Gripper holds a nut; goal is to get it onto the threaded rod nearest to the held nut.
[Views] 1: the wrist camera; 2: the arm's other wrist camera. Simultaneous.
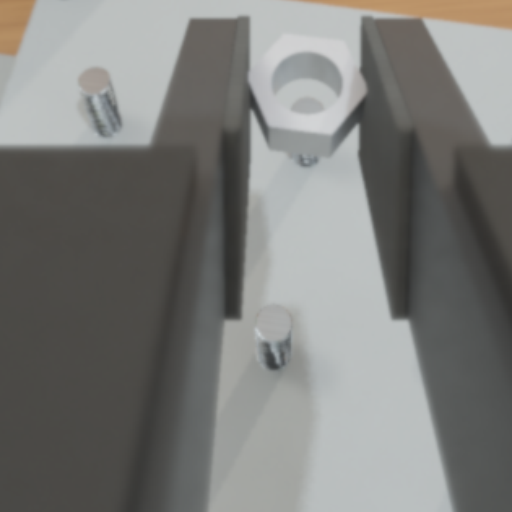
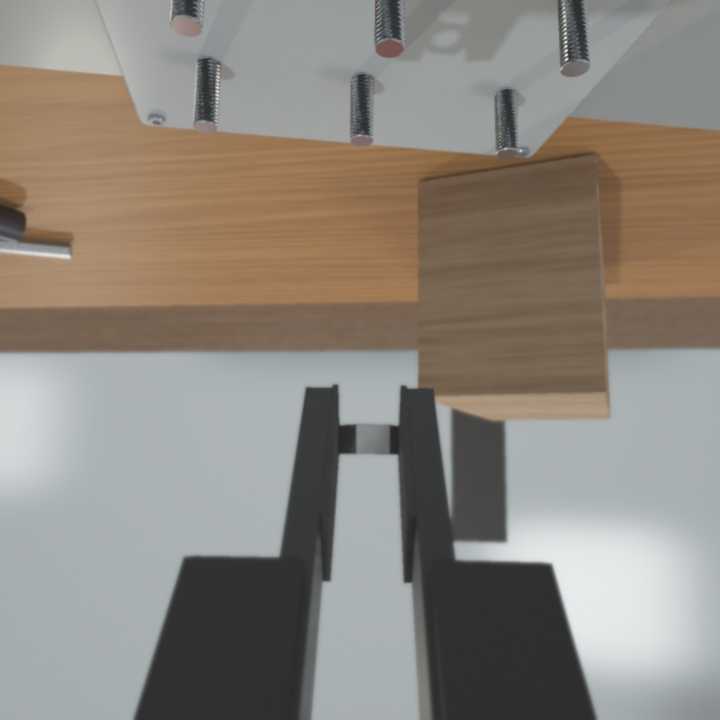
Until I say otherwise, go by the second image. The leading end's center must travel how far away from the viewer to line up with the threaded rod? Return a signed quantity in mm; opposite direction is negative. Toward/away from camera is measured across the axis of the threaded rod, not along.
2
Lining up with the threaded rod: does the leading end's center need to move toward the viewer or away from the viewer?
away
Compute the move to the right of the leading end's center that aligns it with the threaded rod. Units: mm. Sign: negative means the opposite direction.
3
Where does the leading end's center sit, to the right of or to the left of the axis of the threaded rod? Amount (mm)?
left, 3 mm
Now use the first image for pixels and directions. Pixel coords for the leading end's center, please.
[306, 109]
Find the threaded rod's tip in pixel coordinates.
[273, 322]
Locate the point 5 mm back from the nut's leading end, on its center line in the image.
[307, 82]
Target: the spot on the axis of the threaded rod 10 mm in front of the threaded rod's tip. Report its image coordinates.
[273, 302]
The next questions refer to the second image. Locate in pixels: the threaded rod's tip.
[389, 49]
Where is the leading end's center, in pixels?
[368, 424]
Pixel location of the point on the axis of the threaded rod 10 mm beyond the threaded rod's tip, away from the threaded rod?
[389, 97]
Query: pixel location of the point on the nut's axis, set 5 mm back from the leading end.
[368, 454]
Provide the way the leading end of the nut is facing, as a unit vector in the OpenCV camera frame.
[0.01, -0.99, 0.15]
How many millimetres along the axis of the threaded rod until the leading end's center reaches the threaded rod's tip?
72 mm
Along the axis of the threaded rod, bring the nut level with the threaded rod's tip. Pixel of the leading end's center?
[373, 43]
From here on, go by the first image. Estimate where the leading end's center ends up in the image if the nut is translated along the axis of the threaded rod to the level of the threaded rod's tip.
[294, 333]
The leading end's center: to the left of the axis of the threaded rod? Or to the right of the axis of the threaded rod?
right
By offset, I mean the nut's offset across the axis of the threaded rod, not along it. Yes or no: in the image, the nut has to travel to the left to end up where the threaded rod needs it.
Yes
